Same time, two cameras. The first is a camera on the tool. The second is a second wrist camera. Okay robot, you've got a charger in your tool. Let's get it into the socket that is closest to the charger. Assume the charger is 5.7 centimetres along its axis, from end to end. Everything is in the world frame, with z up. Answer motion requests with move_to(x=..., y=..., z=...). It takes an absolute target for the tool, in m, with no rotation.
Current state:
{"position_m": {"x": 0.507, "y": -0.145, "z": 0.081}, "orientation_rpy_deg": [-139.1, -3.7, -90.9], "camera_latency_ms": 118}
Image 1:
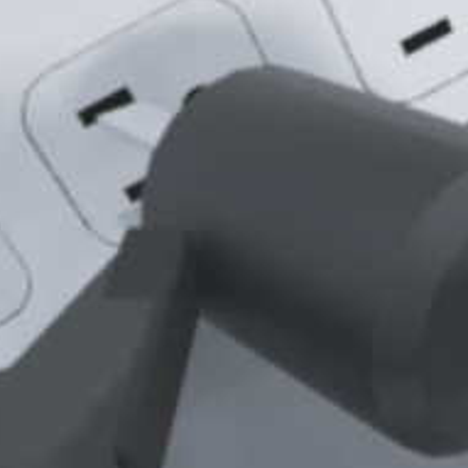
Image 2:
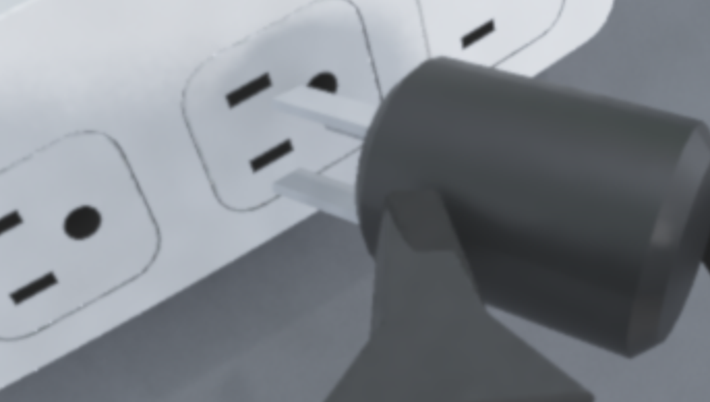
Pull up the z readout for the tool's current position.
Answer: 0.081
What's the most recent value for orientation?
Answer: [-139.1, -3.7, -90.9]
